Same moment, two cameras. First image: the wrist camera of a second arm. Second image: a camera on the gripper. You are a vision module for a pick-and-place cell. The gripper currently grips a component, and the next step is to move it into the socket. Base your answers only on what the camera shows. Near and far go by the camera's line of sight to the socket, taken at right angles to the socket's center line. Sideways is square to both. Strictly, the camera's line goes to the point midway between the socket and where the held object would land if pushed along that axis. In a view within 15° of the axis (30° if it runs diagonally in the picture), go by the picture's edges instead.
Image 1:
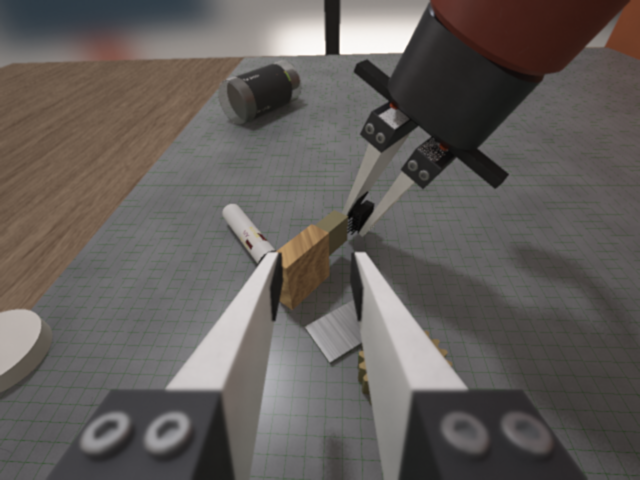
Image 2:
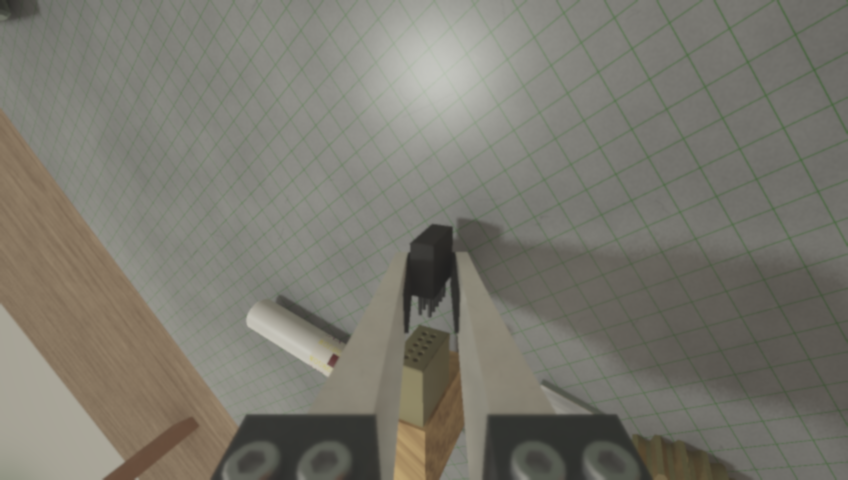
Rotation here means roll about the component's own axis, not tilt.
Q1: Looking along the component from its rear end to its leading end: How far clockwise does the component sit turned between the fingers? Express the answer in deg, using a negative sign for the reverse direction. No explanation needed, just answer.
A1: 22
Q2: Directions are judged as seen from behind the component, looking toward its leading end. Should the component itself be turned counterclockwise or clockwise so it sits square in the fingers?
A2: Counterclockwise
